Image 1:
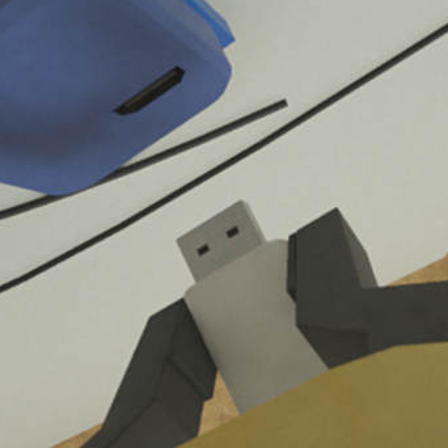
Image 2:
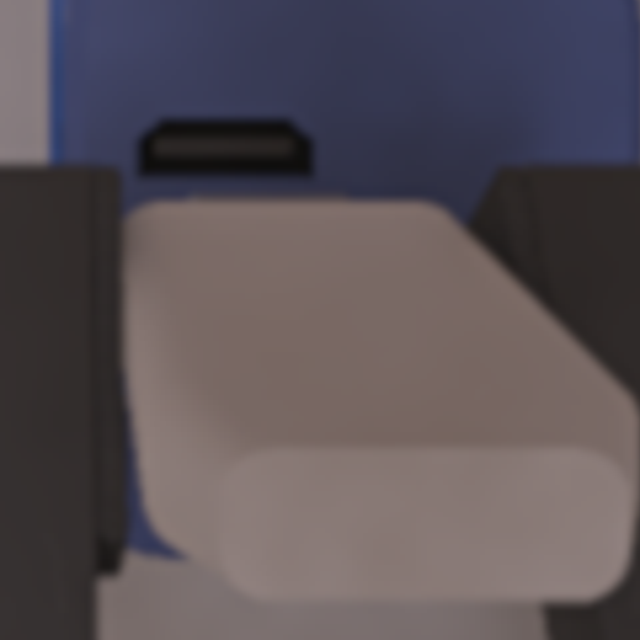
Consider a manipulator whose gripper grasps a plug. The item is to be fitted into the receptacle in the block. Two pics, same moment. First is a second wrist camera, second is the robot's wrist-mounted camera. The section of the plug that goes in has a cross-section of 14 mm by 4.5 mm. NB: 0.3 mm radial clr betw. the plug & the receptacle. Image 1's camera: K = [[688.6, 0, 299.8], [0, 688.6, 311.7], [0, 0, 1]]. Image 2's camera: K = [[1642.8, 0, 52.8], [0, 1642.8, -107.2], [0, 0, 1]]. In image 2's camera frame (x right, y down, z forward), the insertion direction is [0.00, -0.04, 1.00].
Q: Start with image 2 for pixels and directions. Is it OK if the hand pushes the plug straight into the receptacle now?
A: Yes. It's lined up and straight, so slide it straight in.
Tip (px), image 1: (213, 220)
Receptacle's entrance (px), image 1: (151, 93)
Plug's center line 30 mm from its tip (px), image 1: (288, 376)
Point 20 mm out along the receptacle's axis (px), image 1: (198, 189)
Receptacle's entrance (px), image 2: (224, 147)
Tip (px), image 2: (268, 228)
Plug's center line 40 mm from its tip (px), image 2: (394, 468)
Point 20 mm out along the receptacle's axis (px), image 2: (255, 205)
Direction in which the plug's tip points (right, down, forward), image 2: [0.00, -0.04, 1.00]
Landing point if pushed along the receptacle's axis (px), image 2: (225, 147)
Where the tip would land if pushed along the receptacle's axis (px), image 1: (151, 93)

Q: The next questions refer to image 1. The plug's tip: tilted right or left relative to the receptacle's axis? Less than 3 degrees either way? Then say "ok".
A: ok
